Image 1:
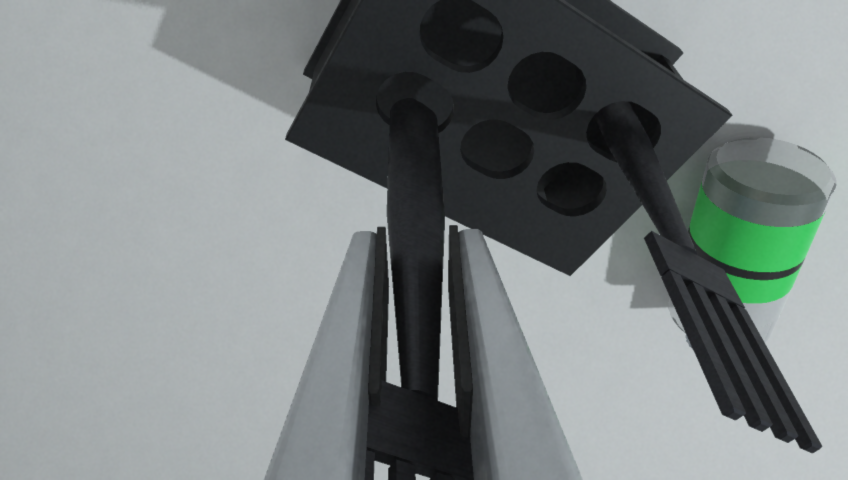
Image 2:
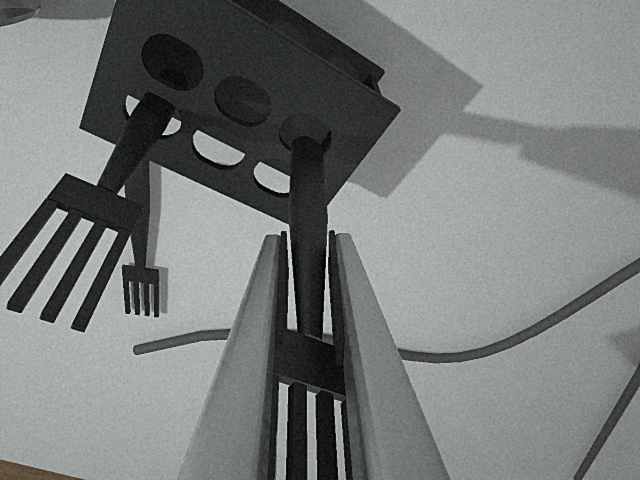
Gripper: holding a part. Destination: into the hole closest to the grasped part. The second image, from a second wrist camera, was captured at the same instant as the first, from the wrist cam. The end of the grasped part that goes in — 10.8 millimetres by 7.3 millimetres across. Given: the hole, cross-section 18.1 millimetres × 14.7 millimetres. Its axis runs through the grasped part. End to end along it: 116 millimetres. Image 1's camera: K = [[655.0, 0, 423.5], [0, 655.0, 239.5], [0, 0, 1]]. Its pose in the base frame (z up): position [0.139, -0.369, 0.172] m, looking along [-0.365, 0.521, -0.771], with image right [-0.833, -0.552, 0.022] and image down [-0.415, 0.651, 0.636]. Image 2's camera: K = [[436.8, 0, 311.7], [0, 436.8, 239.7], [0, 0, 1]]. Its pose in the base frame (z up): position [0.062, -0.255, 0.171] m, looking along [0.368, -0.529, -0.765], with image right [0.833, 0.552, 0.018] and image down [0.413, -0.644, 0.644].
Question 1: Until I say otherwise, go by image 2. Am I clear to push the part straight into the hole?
Yes. It's lined up and straight, so push it straight in.

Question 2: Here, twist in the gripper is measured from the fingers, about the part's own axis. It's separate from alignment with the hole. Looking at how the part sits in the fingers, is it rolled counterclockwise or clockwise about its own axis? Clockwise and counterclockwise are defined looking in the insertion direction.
clockwise
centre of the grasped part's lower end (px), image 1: (413,108)
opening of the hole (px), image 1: (415,106)
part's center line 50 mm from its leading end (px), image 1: (416,255)
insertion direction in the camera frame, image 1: [-0.02, -0.64, 0.77]
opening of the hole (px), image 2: (305,136)
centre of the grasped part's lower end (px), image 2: (307,143)
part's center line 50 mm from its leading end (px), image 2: (308,243)
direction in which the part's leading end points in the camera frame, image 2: [-0.02, -0.65, 0.76]
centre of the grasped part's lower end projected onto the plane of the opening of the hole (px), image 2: (306,138)
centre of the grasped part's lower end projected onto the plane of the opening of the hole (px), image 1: (413,102)
